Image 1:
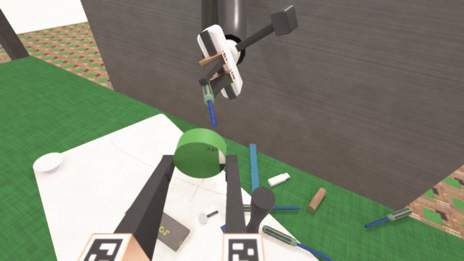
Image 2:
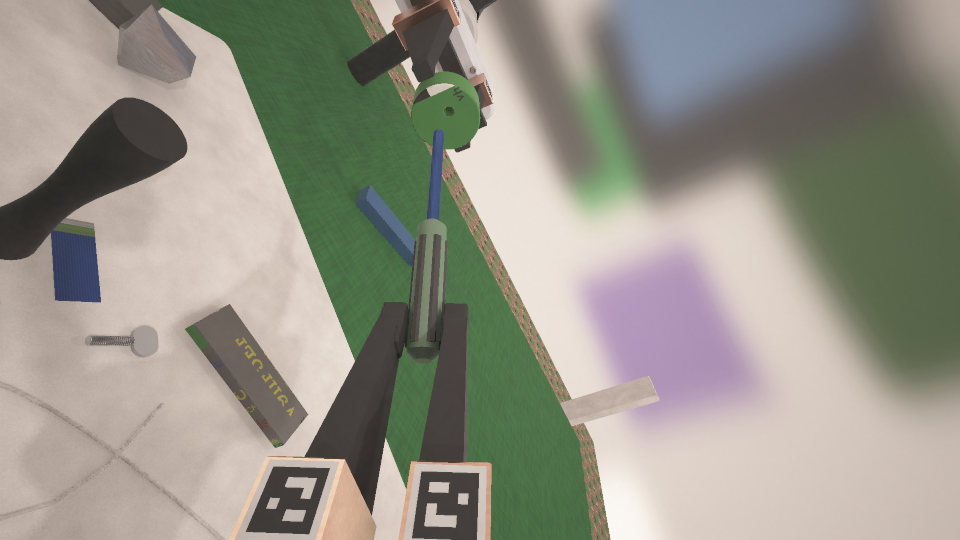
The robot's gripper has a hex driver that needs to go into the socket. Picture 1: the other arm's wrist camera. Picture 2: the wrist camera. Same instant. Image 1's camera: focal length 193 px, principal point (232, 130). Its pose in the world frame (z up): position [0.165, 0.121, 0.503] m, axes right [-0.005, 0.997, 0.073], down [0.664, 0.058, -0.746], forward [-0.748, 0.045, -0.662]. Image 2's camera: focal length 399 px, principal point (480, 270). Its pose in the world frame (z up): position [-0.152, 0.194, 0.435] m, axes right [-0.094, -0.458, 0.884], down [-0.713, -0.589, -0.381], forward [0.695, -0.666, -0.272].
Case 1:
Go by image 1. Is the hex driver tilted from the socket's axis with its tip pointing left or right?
right

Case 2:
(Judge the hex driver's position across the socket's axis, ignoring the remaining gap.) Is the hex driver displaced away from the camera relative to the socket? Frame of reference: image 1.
Yes

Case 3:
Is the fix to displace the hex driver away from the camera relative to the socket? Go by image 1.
No

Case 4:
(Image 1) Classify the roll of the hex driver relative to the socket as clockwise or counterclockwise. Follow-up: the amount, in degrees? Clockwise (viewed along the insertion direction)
clockwise, 2°

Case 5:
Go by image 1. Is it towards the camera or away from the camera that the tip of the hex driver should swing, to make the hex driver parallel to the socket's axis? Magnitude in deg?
away, 8°

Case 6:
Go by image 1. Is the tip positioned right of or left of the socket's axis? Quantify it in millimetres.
right, 5 mm

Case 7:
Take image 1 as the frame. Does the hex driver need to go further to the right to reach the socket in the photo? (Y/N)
N

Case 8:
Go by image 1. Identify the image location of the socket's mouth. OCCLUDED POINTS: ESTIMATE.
(205, 143)

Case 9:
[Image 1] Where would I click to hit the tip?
(214, 125)

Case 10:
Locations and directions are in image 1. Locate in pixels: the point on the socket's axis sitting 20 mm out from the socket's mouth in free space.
(208, 128)

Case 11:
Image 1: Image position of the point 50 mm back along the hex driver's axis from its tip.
(209, 103)

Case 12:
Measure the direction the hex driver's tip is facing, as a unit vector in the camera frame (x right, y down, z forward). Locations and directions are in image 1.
[0.18, 0.51, -0.84]

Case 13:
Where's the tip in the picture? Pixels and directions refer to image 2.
(438, 132)

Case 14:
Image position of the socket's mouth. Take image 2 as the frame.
(448, 112)

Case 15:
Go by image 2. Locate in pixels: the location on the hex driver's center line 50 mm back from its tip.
(433, 214)

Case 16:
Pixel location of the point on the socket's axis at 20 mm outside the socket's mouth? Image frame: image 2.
(447, 130)

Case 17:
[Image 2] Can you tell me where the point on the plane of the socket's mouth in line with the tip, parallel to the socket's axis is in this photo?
(441, 106)

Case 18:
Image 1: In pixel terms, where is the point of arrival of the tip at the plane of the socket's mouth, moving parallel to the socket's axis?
(211, 145)

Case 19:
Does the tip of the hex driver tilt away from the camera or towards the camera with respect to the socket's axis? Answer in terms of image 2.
towards
